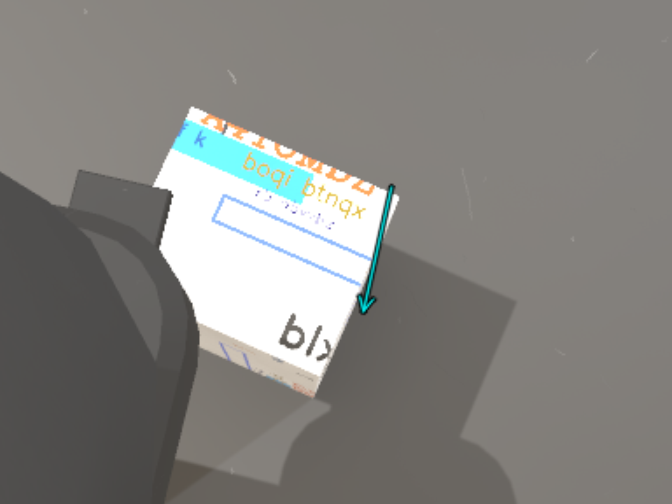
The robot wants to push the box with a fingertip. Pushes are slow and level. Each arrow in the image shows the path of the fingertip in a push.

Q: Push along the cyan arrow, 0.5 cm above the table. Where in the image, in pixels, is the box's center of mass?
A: (258, 267)

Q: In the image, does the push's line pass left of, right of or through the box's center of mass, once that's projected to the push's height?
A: Right of it

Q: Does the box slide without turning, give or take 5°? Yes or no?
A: No
